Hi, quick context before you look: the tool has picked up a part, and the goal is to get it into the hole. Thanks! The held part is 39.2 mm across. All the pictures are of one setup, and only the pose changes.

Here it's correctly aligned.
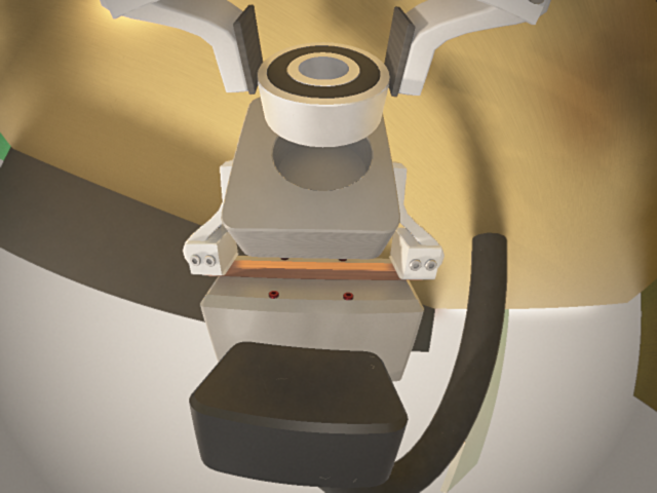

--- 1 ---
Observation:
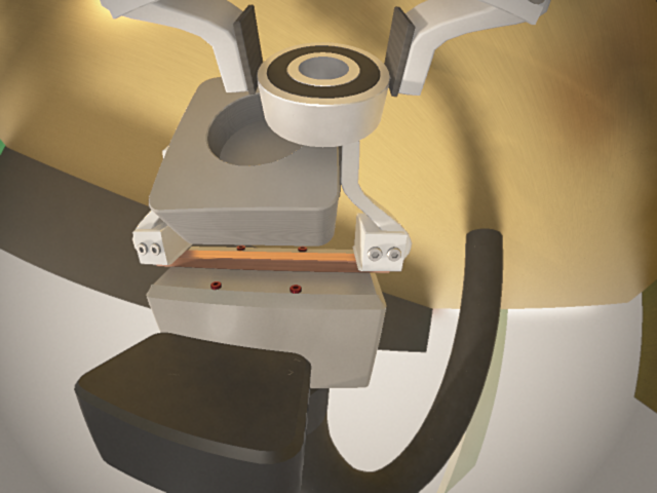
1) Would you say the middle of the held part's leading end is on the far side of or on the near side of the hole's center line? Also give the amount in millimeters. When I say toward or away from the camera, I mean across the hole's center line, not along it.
near side, 3 mm
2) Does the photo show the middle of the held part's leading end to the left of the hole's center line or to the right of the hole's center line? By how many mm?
right, 22 mm
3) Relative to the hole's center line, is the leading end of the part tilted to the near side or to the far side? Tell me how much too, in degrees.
0°
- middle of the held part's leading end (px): [323, 105]
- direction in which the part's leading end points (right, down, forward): [0.01, 0.35, 0.94]

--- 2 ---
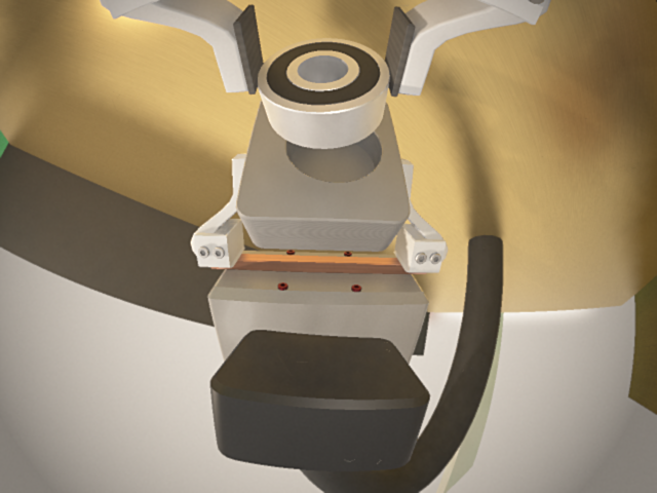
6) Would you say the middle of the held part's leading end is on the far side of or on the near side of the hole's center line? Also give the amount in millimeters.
near side, 4 mm
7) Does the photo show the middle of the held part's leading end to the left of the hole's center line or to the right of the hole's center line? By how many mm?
left, 5 mm
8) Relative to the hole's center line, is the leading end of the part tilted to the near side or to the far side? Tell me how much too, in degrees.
far side, 7°
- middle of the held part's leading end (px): [325, 103]
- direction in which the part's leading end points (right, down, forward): [0.07, 0.25, 0.96]

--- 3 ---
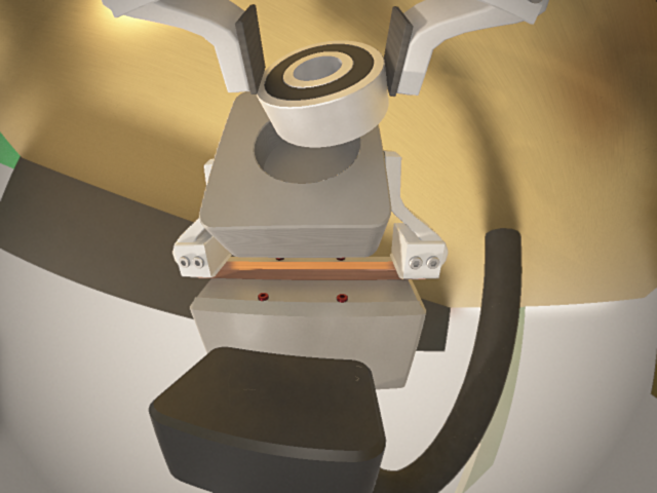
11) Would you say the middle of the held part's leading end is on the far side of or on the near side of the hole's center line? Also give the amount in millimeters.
far side, 1 mm
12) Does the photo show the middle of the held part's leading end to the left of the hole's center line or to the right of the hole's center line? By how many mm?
right, 9 mm
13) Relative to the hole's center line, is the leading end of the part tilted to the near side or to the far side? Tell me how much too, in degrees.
near side, 1°
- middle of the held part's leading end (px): [329, 105]
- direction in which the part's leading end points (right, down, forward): [0.26, 0.35, 0.90]
